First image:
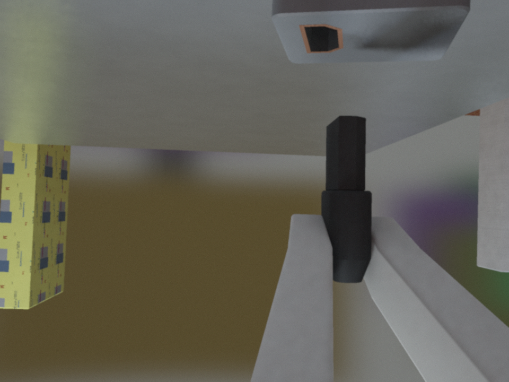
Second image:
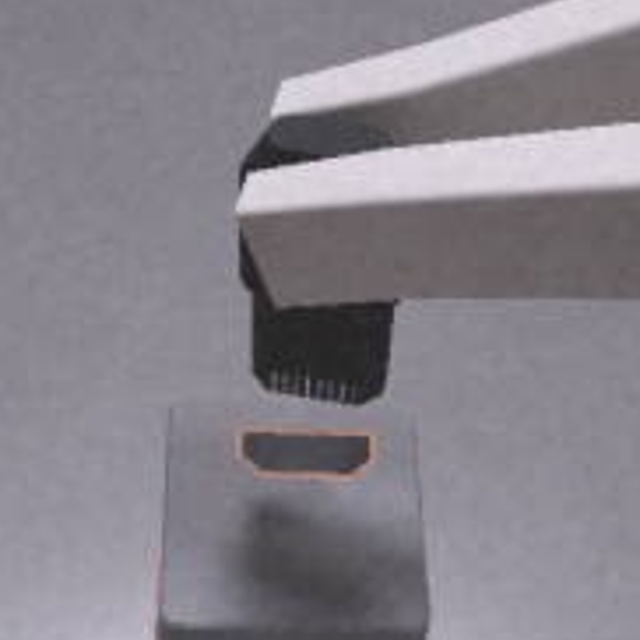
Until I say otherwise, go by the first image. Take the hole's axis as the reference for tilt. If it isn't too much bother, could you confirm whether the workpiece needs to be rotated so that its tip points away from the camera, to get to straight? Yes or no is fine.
Yes
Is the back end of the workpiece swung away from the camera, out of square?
Yes
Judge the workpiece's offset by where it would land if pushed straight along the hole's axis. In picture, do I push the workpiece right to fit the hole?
No
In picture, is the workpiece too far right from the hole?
Yes
